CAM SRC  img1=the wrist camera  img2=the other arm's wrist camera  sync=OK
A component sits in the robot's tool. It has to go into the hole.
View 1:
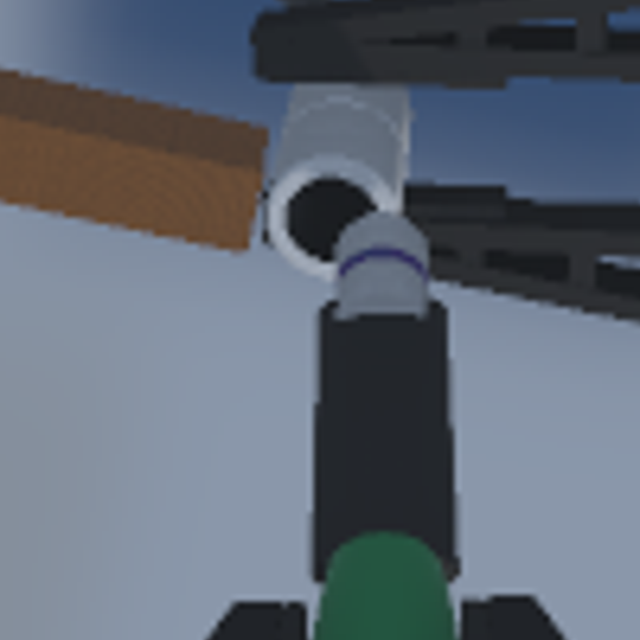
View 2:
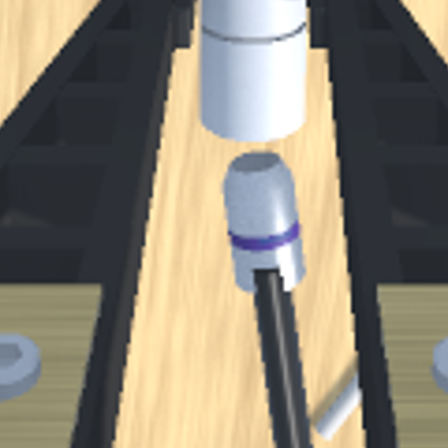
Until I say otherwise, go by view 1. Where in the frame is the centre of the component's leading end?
x=381, y=238
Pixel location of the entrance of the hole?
x=332, y=220
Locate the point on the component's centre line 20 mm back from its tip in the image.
x=383, y=379
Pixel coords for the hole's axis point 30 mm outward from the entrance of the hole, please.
x=302, y=396
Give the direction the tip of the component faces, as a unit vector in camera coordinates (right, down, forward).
[-0.01, -0.66, 0.75]
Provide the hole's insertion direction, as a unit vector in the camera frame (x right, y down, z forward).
[0.05, -0.56, 0.83]
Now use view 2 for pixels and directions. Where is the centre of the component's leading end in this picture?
x=255, y=161
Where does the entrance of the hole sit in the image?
x=252, y=120
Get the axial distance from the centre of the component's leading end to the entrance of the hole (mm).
3
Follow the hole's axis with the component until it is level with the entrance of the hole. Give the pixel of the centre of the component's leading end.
x=254, y=138
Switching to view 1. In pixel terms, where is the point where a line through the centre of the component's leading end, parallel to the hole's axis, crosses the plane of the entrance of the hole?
x=383, y=223
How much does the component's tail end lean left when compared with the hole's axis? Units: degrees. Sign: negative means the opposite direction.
-5
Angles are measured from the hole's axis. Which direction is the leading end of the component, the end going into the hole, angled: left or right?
left
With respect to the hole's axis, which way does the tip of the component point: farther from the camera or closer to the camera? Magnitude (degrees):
7 deg closer
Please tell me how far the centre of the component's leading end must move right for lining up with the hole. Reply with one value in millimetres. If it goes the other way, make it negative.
-5
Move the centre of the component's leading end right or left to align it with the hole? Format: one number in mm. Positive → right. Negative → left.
-5
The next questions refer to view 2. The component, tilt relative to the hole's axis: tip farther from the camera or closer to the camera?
Farther
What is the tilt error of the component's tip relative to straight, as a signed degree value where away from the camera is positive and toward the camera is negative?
+4°
